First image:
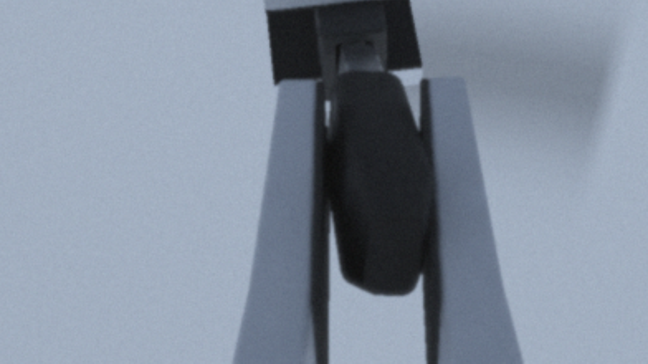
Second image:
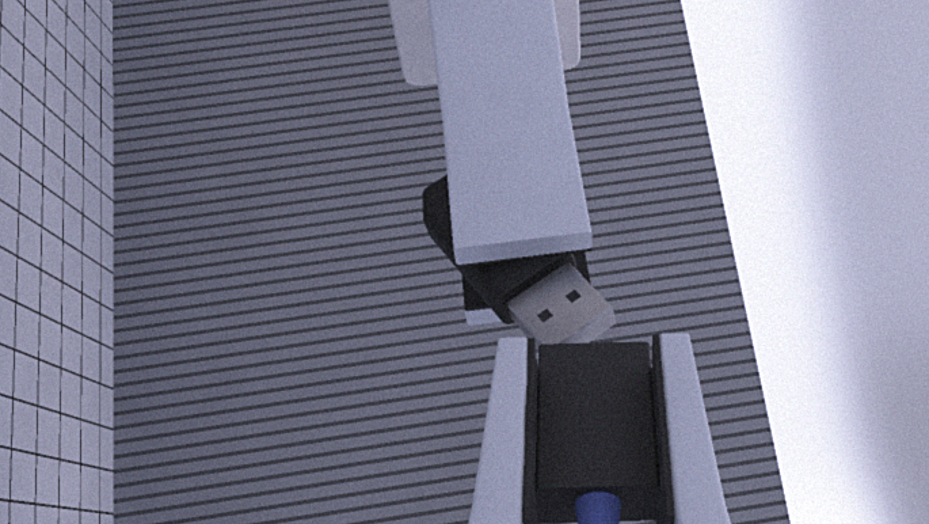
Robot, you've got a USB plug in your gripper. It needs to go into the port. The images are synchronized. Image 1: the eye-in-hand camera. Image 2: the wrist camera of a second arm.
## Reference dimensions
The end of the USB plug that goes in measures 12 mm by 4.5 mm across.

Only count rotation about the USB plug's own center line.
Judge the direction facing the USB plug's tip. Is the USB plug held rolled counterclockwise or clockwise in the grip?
counterclockwise
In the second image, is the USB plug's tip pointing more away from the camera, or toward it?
toward
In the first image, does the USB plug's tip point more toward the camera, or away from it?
away
